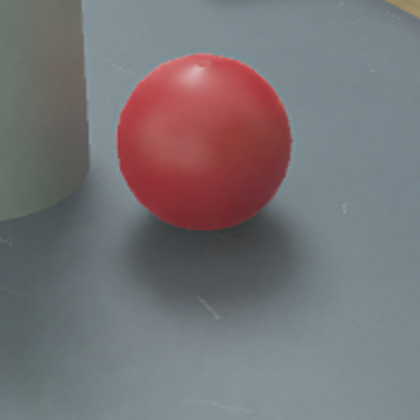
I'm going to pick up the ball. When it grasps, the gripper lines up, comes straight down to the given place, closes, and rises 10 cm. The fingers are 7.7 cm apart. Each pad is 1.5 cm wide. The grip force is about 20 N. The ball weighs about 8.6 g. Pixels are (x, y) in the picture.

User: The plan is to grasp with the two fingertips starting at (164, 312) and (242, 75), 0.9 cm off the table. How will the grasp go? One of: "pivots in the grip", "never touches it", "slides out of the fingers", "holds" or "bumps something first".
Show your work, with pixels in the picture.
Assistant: Way in: clear.
The fingers overlap it by 2.2 cm from their tips.
Width at the pads: 2.9 cm
Once gripped, the pads press on it head-on.
Weight: about 8.6 g
Center of mass: (203, 141), 0.1 cm horizontally from the middle of where it's gripped
The pads can hold that.
Answer: holds
